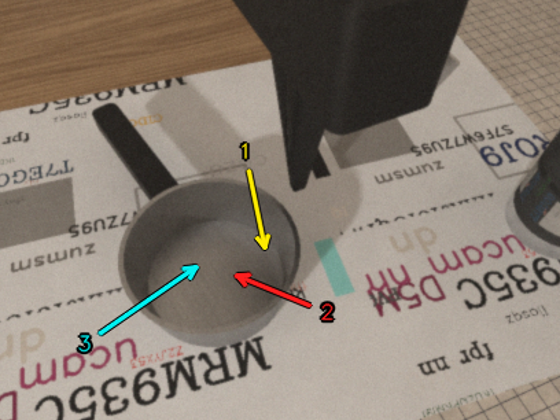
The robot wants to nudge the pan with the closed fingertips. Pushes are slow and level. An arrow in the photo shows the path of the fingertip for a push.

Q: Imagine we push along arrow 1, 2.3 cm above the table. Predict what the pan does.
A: It slides, and turns clockwise by about 35° (seen from above).

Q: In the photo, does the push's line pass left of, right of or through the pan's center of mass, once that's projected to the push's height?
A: Right of it

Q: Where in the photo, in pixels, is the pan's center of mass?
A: [206, 257]
